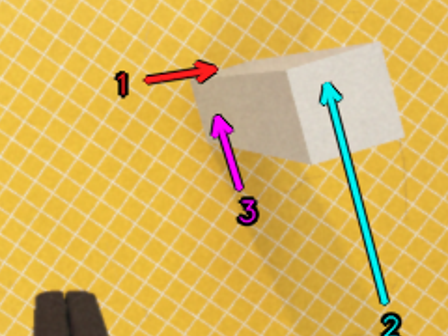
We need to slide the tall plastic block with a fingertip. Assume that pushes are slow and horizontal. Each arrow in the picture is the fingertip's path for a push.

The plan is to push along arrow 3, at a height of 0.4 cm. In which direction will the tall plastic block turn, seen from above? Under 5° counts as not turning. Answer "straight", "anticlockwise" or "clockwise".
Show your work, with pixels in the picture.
The push goes from [239, 187] to [217, 118].
In the picture, it goes mostly up.
The center of mass is at [275, 102]. Projected to the push's height, it's at [231, 101].
The push's line passes left of the center of mass.
Pushing up, left of the center of mass, turns it clockwise.
Answer: clockwise
